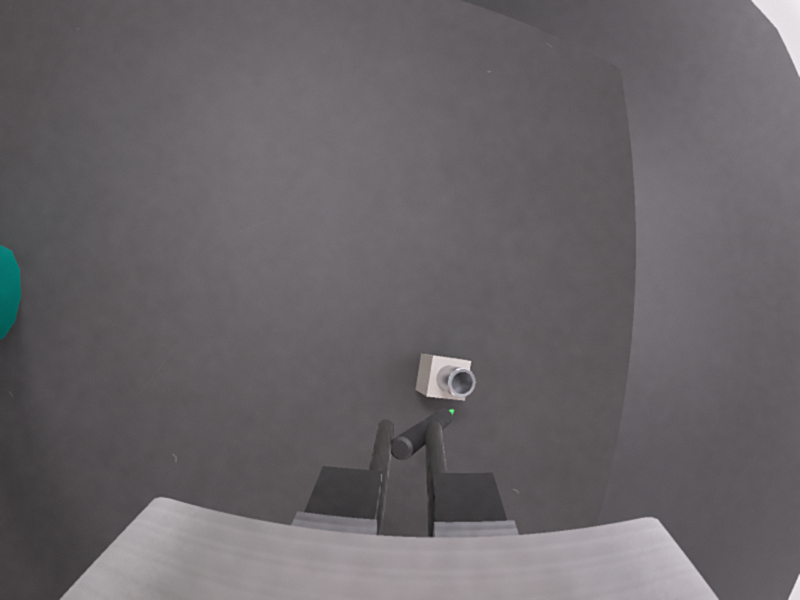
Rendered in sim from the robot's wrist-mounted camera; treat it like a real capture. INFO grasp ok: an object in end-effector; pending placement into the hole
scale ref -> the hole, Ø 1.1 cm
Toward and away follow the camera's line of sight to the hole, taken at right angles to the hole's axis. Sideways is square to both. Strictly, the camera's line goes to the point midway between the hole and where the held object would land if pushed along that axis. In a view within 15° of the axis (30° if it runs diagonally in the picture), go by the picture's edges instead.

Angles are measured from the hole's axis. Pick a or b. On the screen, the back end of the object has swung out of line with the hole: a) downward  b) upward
a
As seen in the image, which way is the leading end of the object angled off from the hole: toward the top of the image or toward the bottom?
top
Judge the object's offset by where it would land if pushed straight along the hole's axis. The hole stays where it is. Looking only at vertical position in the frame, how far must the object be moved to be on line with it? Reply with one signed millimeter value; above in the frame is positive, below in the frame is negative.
+14.0 mm
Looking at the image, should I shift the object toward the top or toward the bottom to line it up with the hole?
Shift it toward the top of the image.
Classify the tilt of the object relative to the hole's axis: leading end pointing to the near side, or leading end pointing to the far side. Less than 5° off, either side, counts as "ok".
far side
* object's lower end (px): (452, 410)
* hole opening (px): (462, 382)
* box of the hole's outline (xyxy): [451, 371, 472, 394]
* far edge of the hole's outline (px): (471, 387)
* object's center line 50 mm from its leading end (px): (420, 434)
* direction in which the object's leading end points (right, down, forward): [0.36, 0.10, 0.93]
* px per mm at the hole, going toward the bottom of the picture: 2.1
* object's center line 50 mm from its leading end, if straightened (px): (497, 435)
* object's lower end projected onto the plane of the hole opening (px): (451, 409)
